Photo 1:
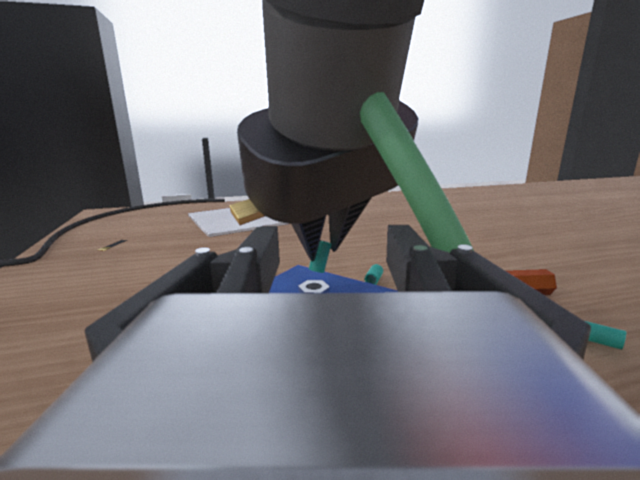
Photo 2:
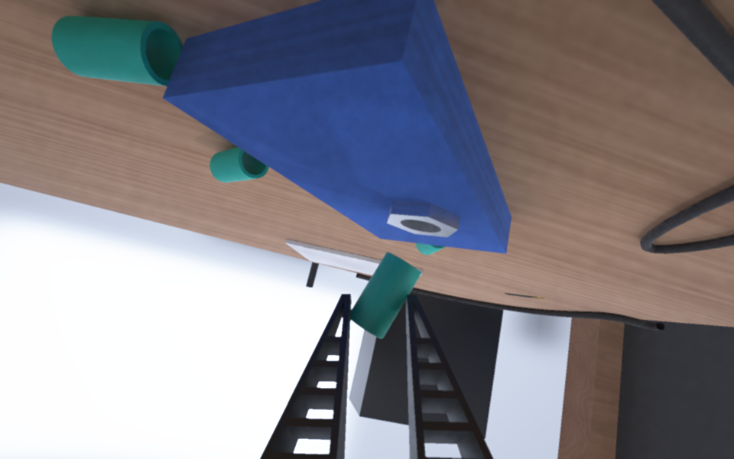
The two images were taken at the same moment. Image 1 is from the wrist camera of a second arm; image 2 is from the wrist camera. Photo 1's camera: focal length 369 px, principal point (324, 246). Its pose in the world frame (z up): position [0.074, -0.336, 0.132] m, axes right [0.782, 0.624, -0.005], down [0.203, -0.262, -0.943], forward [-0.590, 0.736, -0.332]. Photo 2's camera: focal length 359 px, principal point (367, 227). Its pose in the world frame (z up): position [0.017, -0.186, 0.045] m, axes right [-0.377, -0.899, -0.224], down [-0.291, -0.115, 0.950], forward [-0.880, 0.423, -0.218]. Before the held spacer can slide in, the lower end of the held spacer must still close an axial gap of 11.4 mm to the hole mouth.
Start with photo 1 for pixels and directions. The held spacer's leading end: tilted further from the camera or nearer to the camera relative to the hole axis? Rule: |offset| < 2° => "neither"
nearer
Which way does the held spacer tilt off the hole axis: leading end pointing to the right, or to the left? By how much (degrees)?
left, 15°
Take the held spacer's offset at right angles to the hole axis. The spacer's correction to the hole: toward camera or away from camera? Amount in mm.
Toward camera, 2 mm.
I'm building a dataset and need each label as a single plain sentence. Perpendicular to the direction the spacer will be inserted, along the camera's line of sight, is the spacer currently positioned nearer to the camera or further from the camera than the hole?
It is positioned further from the camera.
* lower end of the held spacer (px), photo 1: (316, 270)
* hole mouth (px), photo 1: (313, 286)
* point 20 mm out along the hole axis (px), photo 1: (313, 259)
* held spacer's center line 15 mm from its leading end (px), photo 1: (321, 250)
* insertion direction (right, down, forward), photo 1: [0.01, 0.94, 0.33]
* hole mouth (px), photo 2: (420, 226)
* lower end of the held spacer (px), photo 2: (403, 262)
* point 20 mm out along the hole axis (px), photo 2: (406, 294)
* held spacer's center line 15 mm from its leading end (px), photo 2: (376, 308)
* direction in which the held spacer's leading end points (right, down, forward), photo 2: [0.53, -0.84, 0.12]
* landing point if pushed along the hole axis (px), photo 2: (411, 224)
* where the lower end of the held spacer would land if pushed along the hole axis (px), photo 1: (316, 285)
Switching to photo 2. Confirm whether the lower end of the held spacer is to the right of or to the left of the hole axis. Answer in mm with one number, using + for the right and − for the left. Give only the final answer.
-3
